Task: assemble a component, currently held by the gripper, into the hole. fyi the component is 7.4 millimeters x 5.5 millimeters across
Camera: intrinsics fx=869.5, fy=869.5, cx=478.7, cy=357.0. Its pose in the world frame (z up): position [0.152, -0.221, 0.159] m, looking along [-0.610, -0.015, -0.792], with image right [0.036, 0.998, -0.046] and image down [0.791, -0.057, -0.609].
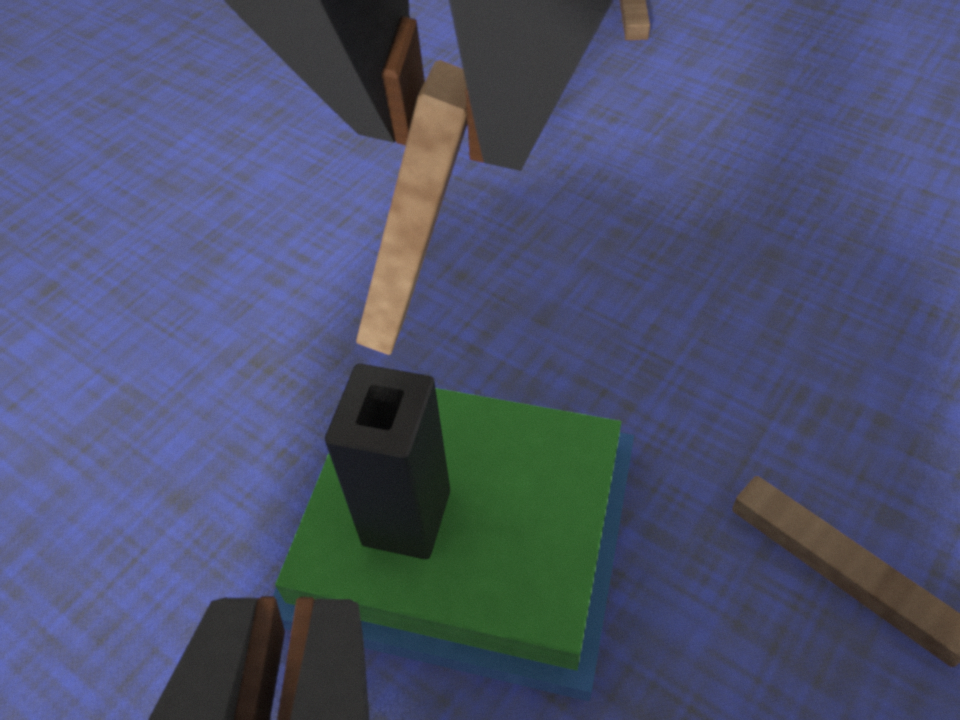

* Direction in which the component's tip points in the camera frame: [-0.26, 0.55, 0.80]
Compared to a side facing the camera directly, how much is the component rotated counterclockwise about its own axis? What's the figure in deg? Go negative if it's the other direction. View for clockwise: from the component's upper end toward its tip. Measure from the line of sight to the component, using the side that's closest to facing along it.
-5
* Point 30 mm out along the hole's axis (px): (347, 272)
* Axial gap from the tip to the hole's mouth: 9.5 mm
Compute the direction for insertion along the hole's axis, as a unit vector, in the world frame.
[0.00, 0.00, -1.00]
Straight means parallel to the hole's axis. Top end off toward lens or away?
toward
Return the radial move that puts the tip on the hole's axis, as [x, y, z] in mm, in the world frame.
[6.9, -1.1, 0.0]
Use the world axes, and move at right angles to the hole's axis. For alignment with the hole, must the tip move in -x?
No
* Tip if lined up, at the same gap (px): (371, 369)
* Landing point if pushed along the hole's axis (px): (388, 370)
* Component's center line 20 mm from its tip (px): (405, 244)
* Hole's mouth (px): (380, 407)
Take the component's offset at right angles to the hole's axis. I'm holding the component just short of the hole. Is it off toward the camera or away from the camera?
It's off away from the camera.
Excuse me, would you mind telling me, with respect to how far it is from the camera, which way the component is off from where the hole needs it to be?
Too far from the camera
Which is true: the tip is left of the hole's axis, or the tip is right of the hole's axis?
Right
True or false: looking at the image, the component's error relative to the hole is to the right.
True
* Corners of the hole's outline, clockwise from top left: (370, 384), (405, 390), (390, 431), (354, 424)
